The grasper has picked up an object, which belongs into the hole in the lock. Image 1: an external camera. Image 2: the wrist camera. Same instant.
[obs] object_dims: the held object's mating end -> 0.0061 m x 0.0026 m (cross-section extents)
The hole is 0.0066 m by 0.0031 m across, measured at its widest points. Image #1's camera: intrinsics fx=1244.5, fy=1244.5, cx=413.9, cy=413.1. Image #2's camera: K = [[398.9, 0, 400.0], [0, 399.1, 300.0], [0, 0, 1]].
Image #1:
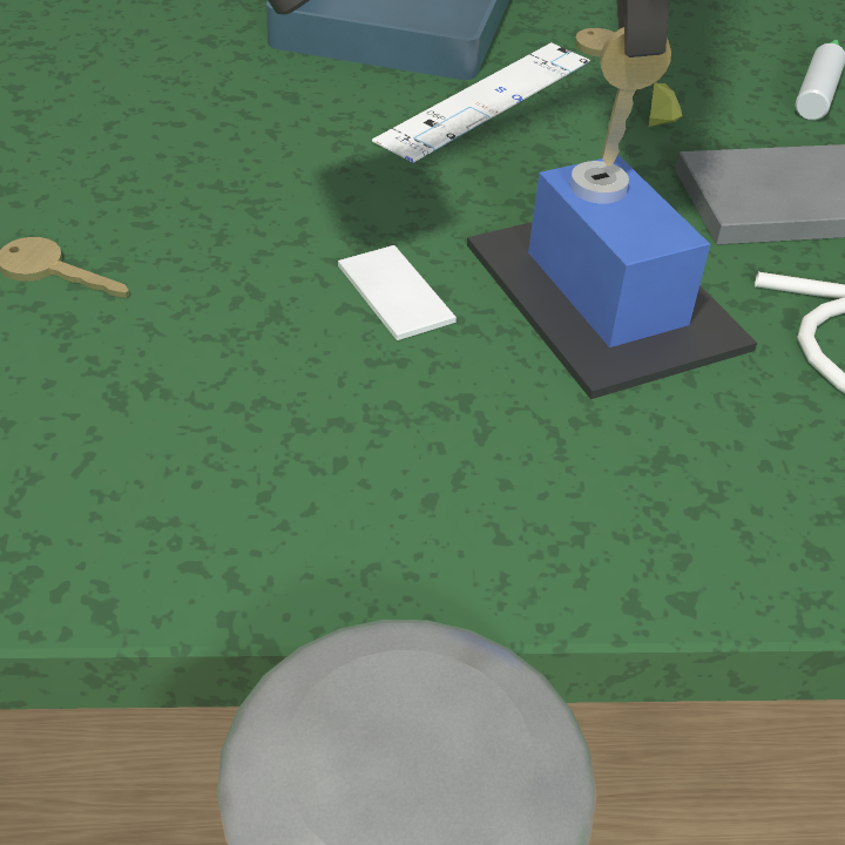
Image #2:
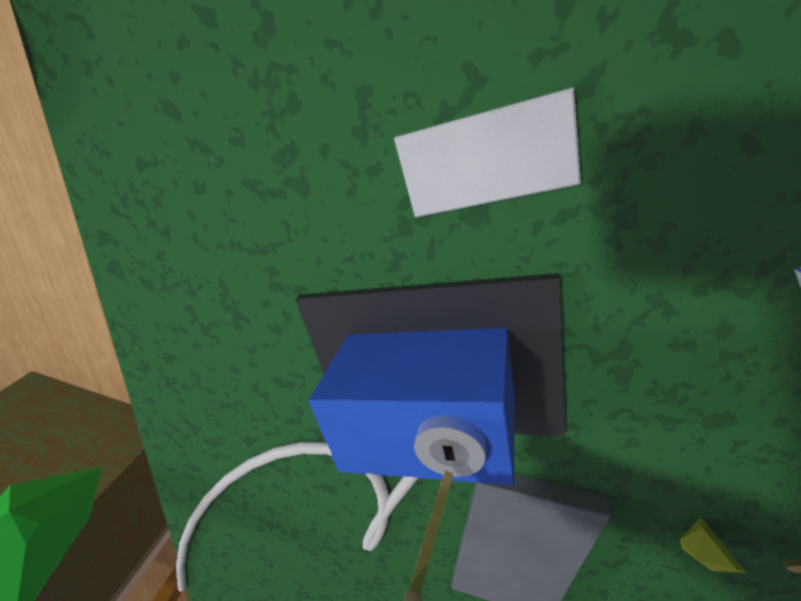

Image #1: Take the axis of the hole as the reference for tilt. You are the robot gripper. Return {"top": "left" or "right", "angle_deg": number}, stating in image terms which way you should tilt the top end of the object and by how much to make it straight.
{"top": "left", "angle_deg": 3}
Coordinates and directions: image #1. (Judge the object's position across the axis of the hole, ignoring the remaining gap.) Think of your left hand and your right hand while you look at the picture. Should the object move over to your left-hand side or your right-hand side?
It should move over to the left-hand side.
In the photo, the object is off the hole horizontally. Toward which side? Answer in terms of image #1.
The right side
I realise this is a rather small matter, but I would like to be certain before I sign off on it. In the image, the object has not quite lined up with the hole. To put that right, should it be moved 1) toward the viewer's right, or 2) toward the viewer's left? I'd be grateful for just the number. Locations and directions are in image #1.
2
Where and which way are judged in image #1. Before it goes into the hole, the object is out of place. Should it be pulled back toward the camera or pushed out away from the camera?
Pulled back
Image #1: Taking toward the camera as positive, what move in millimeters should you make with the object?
1.8 mm
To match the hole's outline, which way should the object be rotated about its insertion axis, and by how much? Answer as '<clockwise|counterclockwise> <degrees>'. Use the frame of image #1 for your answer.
counterclockwise 21
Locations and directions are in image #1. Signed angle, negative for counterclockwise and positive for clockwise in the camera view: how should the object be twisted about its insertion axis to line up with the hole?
-21°
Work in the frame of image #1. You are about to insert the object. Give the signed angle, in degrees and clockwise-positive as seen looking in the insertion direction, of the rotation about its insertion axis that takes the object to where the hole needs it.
-21°
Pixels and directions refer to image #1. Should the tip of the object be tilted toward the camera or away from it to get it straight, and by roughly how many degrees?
Toward the camera, 5°
